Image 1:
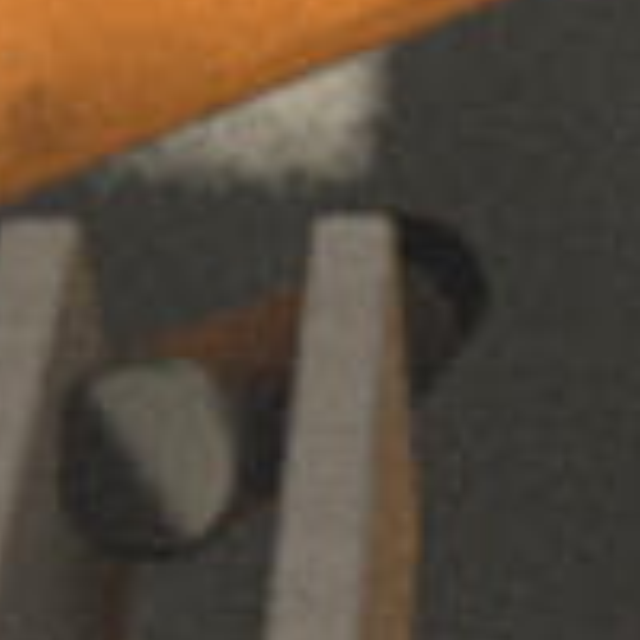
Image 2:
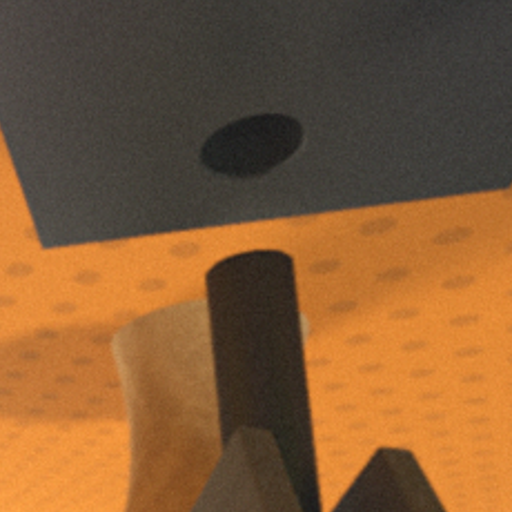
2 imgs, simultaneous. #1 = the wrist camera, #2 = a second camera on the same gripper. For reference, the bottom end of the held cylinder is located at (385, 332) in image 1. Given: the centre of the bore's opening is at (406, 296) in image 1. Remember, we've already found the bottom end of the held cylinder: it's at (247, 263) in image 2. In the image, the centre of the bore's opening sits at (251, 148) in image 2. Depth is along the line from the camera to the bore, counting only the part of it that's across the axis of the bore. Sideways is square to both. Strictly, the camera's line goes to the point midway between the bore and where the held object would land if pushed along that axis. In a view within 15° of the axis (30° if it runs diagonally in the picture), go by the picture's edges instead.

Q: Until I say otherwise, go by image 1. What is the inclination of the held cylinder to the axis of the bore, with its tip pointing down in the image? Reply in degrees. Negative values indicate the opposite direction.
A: +6

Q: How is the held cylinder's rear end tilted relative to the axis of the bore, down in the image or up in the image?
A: up

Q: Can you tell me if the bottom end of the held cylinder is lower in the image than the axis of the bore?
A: no

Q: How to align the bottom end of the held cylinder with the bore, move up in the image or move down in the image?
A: down

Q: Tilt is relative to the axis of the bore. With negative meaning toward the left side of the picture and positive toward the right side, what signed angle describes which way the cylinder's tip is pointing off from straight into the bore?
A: +6°

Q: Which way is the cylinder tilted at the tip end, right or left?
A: Right

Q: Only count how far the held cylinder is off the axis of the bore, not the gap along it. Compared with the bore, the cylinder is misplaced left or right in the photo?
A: Right

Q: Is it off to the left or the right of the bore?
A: right
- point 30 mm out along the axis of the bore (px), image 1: (326, 419)
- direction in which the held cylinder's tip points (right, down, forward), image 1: [0.20, -0.10, 0.98]
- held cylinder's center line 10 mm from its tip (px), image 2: (256, 349)
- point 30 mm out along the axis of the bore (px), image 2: (267, 393)
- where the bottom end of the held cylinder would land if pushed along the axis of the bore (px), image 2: (241, 153)
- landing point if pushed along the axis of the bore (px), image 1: (417, 281)

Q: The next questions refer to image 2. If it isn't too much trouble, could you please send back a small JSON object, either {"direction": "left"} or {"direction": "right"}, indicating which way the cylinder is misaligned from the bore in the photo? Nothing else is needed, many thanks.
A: {"direction": "left"}

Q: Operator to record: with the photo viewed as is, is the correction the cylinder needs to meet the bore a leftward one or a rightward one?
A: Rightward
